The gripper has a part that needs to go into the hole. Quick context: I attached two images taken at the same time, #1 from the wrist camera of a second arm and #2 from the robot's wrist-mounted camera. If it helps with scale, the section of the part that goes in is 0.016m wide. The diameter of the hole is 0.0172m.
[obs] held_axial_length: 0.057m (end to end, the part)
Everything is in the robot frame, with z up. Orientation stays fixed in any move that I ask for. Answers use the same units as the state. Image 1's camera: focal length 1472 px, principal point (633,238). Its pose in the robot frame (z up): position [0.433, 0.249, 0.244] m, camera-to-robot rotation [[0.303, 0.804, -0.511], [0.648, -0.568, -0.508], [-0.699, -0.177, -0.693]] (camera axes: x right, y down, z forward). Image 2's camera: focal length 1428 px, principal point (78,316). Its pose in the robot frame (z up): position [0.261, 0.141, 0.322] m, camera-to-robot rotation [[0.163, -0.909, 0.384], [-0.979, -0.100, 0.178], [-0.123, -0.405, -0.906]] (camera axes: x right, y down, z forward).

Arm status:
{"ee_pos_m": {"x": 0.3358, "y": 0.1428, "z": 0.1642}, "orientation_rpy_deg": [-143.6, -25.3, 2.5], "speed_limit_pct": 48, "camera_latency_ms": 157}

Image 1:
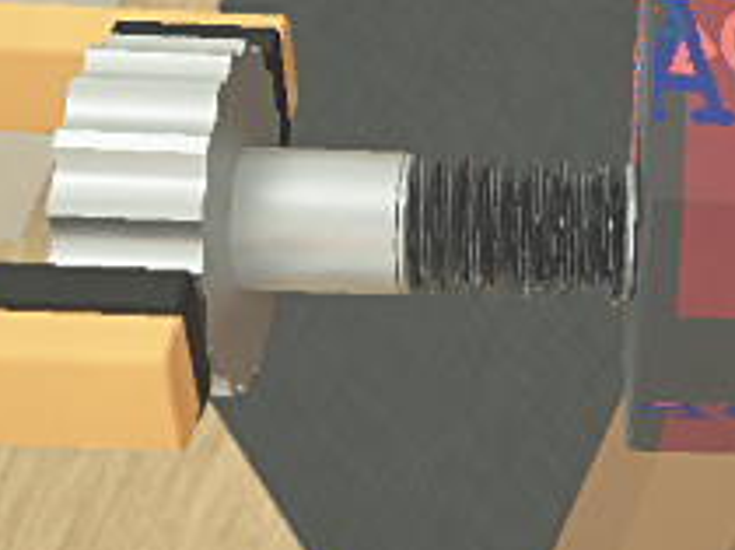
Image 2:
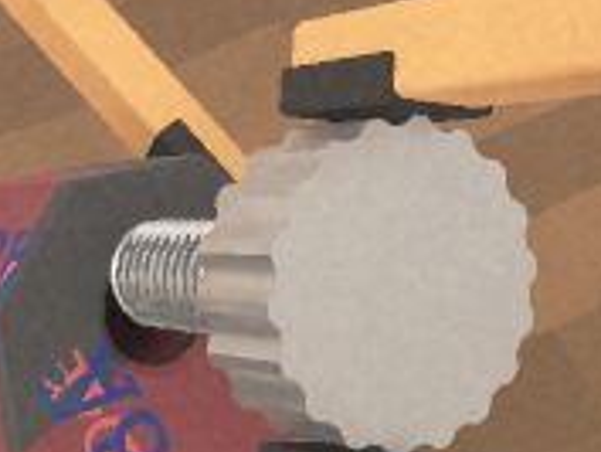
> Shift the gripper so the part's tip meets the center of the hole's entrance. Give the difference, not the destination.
{"x": -0.0044, "y": -0.0012, "z": -0.0032}
